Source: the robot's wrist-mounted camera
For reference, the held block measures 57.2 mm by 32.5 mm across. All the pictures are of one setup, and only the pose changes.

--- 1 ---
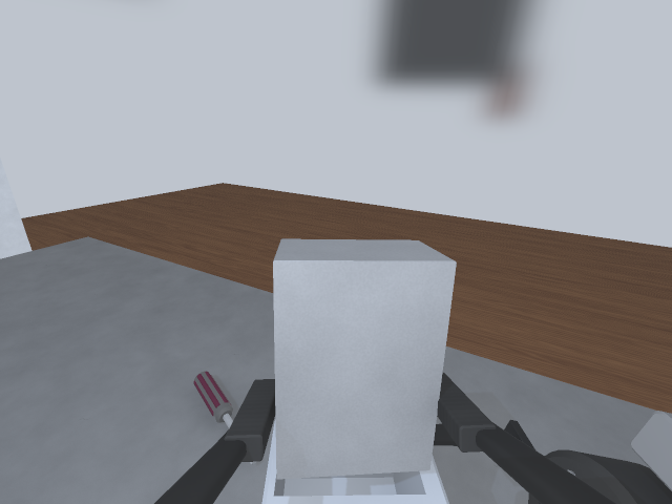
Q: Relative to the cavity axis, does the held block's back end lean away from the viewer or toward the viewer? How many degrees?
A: away, 8.0°
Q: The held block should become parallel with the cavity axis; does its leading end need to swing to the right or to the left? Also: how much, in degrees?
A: left, 1.5°
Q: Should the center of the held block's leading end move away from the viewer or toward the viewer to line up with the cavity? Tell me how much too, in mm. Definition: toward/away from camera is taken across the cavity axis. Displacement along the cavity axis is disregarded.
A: away, 0.4 mm
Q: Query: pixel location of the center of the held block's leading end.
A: (348, 438)

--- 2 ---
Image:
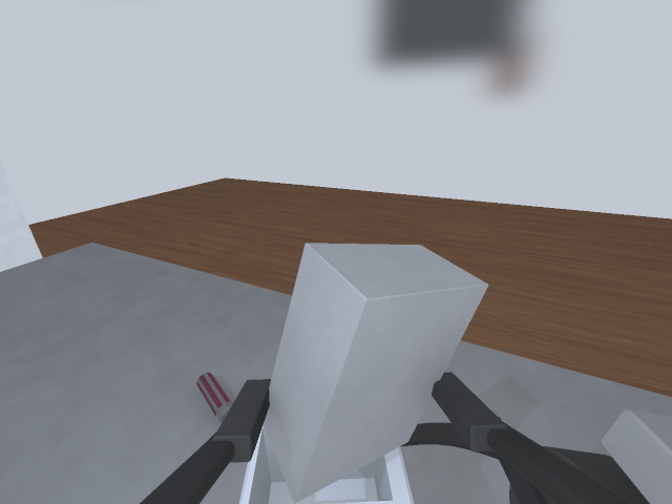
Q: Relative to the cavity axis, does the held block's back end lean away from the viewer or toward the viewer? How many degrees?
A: away, 1.5°
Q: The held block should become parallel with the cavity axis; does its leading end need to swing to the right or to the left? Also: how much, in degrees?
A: right, 15.9°
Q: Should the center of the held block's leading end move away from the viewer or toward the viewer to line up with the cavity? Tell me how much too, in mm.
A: toward, 0.3 mm
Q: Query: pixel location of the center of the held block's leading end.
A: (336, 432)

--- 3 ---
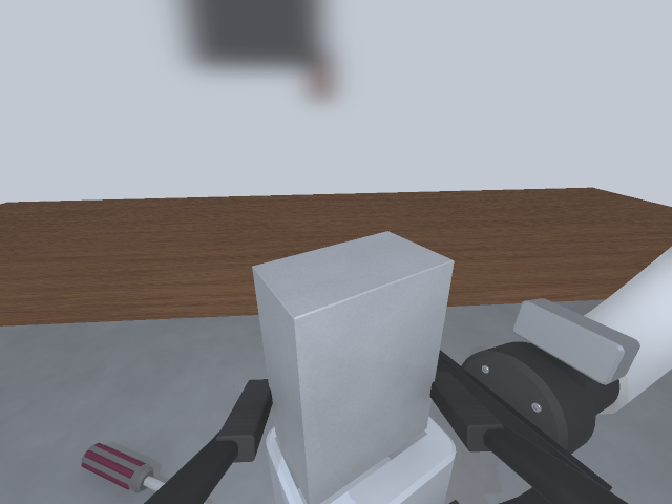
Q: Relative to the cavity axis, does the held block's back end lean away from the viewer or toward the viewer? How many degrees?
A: toward, 0.5°
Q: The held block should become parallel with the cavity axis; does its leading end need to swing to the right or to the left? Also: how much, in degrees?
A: left, 0.1°
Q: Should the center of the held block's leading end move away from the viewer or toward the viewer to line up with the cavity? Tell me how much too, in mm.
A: away, 0.1 mm
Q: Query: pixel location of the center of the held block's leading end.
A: (351, 431)

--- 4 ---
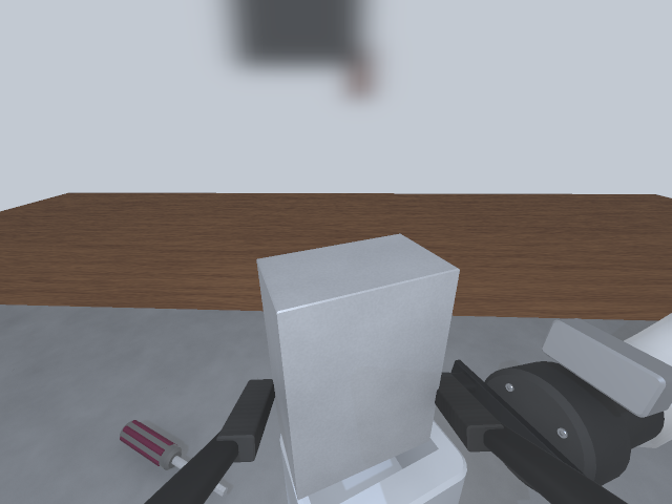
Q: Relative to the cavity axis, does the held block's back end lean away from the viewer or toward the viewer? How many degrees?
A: toward, 0.6°
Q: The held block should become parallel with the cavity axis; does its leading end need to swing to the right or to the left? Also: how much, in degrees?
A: left, 0.1°
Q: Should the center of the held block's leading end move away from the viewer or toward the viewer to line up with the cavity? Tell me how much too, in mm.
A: away, 1.3 mm
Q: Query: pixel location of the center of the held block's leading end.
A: (351, 431)

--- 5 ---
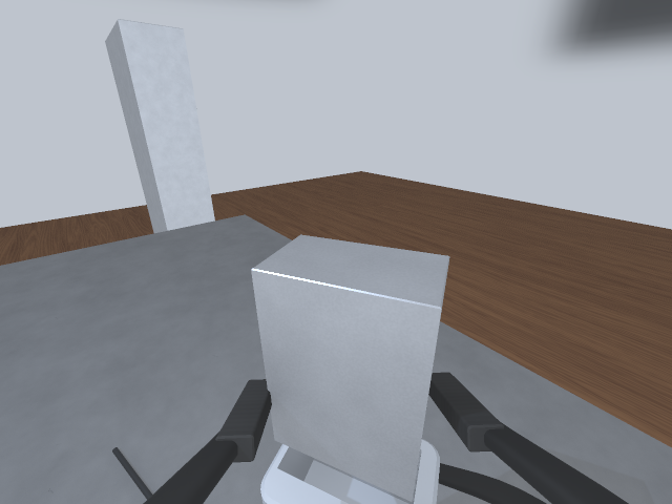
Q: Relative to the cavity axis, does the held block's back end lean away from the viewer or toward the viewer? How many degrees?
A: away, 0.2°
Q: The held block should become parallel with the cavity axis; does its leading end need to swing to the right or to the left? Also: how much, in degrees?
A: left, 0.5°
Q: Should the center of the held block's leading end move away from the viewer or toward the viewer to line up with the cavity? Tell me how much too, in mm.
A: 0.0 mm
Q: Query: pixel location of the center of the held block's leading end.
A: (351, 431)

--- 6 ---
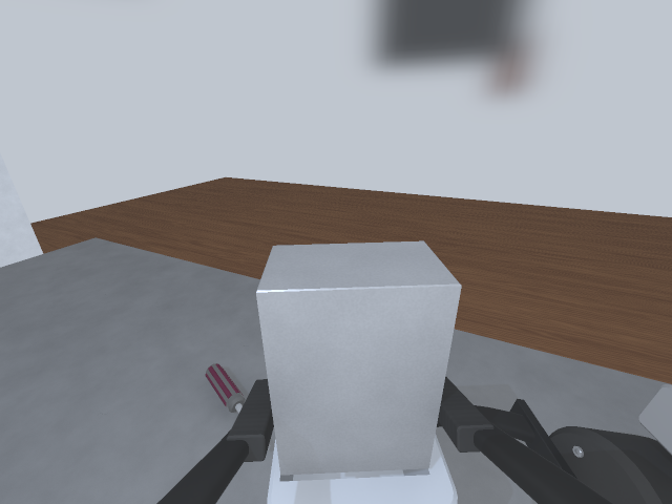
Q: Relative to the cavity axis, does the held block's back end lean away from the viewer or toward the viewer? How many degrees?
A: 0.0°
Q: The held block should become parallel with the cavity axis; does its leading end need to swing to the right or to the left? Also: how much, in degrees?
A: 0.0°
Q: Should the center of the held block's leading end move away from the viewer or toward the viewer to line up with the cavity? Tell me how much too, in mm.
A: 0.0 mm
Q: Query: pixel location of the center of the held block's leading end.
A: (351, 431)

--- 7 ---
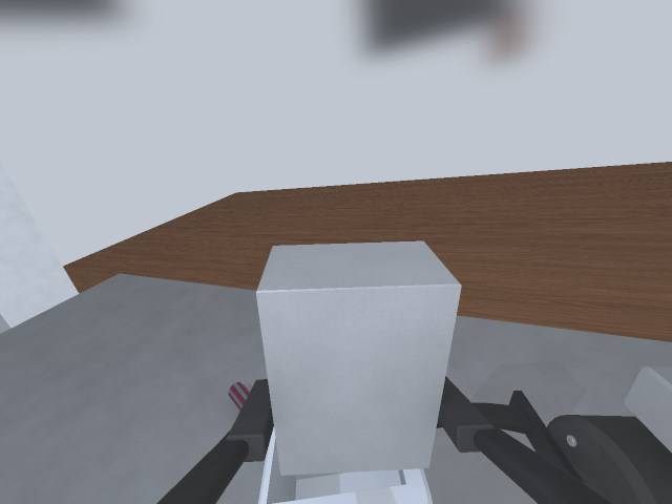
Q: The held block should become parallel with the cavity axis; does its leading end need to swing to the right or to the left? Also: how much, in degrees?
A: right, 9.2°
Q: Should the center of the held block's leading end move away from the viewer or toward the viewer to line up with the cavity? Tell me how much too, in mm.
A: away, 3.5 mm
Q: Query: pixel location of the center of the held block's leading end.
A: (351, 431)

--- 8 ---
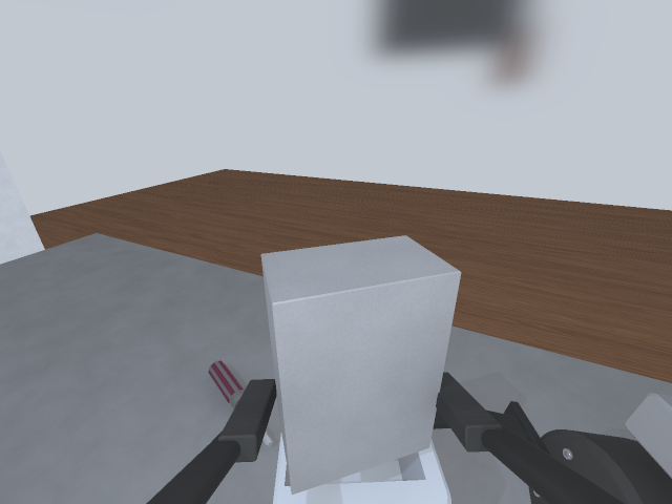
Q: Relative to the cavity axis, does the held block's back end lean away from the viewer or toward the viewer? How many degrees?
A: away, 1.7°
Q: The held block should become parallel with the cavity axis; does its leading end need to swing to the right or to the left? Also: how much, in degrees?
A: right, 0.2°
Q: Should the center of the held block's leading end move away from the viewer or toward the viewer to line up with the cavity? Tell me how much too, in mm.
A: away, 3.5 mm
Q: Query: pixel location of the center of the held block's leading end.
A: (350, 432)
